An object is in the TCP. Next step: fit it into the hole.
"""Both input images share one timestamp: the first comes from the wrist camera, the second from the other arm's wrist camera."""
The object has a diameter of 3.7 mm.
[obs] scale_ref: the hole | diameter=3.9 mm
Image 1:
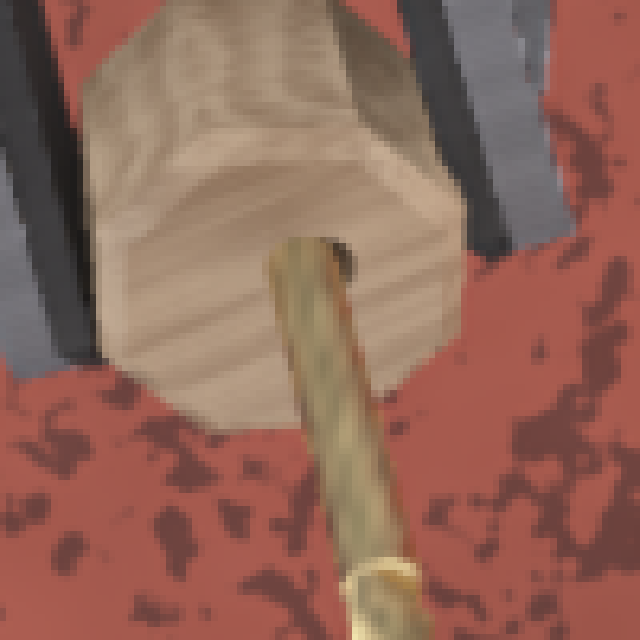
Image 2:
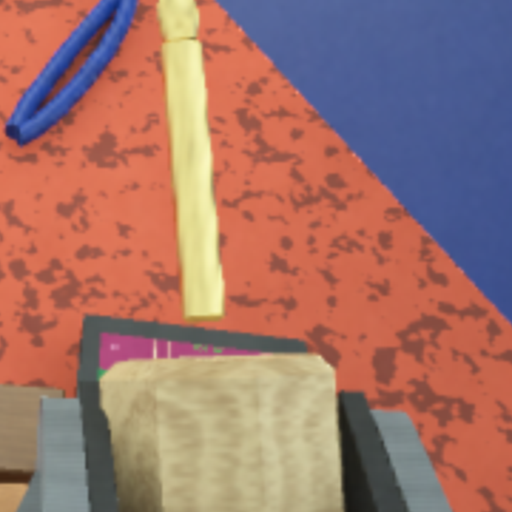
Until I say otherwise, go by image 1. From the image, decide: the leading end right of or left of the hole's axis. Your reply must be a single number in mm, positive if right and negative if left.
-0.9
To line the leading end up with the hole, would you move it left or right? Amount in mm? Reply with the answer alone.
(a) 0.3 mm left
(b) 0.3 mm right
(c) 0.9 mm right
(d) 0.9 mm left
c
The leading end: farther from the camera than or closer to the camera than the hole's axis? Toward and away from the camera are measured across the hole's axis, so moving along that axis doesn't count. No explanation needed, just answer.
closer
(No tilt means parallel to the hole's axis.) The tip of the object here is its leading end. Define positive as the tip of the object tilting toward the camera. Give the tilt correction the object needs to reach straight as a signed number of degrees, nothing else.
-3.2
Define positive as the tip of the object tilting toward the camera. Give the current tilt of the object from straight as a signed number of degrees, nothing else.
3.2
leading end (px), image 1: (300, 260)
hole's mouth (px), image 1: (319, 268)
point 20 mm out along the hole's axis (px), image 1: (376, 506)
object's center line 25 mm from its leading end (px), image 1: (385, 597)
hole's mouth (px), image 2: (193, 359)
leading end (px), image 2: (204, 321)
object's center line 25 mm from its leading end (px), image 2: (180, 39)
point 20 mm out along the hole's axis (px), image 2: (178, 133)
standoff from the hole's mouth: 3.3 mm
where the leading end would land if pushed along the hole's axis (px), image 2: (206, 360)
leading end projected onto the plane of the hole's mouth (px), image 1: (292, 225)
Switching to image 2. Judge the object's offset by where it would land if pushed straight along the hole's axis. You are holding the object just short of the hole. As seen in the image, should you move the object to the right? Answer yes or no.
No
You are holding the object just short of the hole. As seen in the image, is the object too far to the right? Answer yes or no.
Yes
